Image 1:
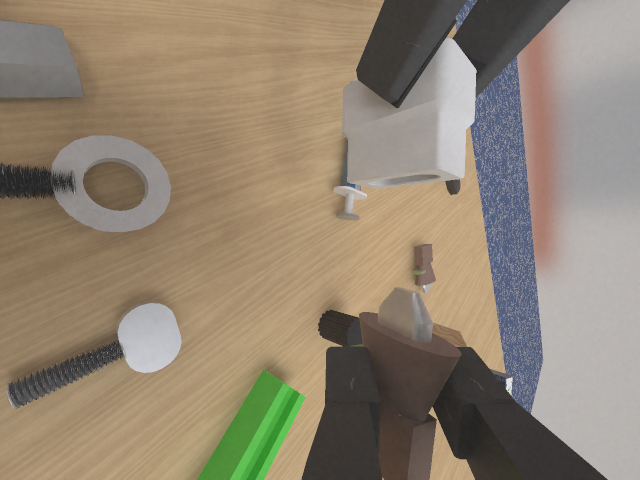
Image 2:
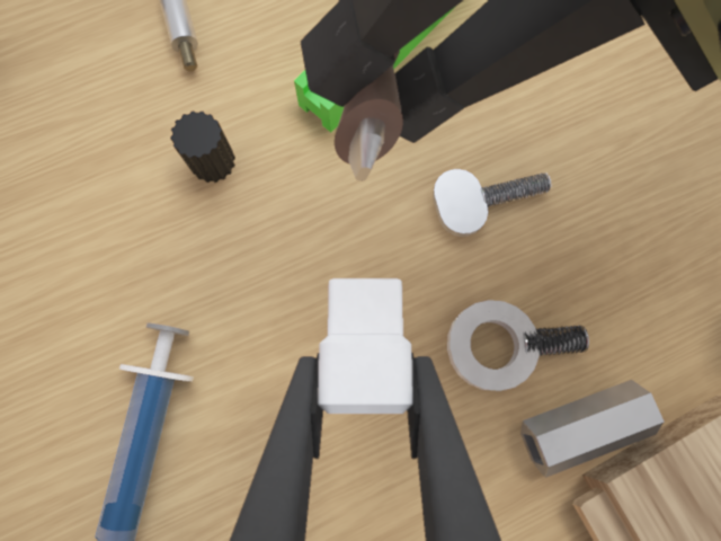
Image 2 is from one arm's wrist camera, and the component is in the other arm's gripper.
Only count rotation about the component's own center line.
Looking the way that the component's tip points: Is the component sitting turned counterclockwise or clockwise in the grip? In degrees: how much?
31° clockwise
